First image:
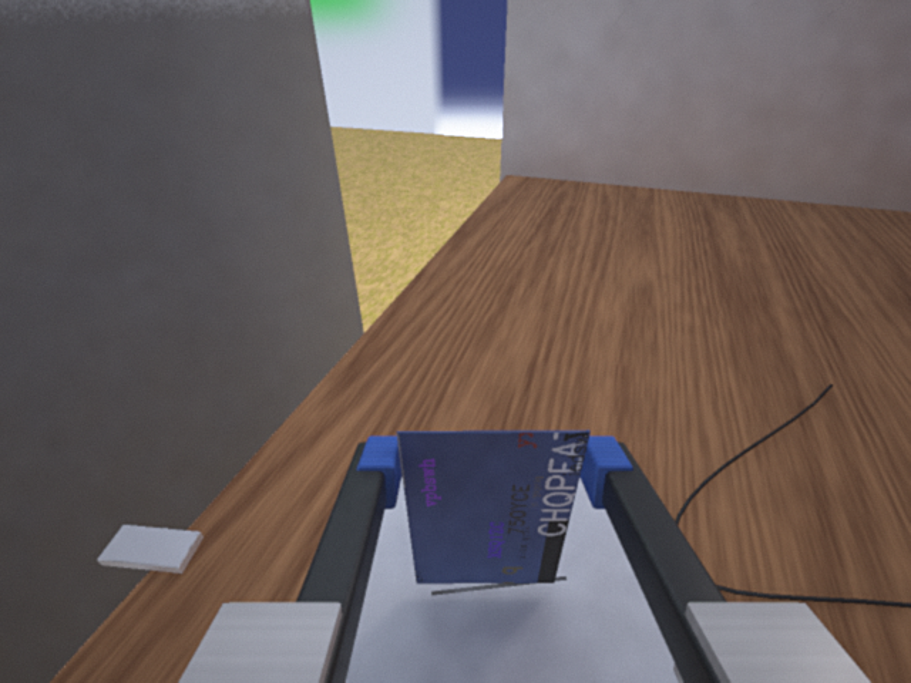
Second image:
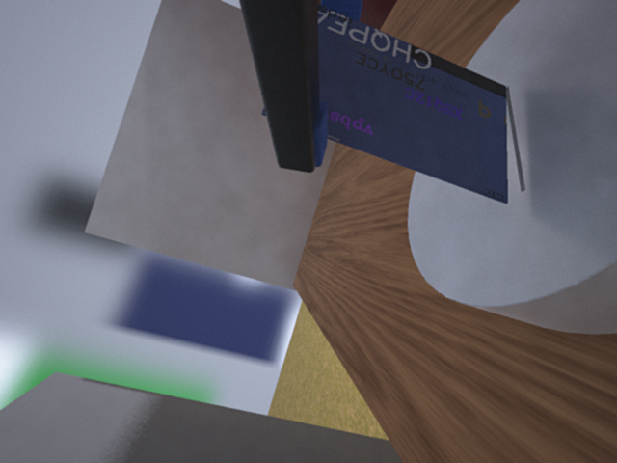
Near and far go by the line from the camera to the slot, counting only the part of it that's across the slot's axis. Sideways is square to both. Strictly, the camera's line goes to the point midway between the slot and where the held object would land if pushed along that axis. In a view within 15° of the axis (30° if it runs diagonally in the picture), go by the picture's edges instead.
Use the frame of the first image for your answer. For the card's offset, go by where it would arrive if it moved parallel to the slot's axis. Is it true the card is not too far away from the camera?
Yes
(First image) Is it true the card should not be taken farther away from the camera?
No
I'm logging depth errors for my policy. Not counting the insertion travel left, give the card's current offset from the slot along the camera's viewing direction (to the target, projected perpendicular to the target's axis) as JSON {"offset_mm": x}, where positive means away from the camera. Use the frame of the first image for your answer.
{"offset_mm": -1.8}
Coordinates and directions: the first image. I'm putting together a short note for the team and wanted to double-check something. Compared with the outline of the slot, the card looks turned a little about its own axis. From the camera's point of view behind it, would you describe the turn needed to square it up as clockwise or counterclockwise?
Counterclockwise
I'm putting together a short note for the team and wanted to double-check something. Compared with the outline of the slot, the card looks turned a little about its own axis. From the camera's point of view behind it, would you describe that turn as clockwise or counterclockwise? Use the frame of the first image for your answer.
Clockwise
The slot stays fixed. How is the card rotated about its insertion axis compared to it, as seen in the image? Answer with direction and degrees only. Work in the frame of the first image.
clockwise 6 degrees
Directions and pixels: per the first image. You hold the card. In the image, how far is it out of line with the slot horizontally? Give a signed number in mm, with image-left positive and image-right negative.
+5.8 mm
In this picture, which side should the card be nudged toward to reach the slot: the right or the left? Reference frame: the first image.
It should be nudged toward the right.
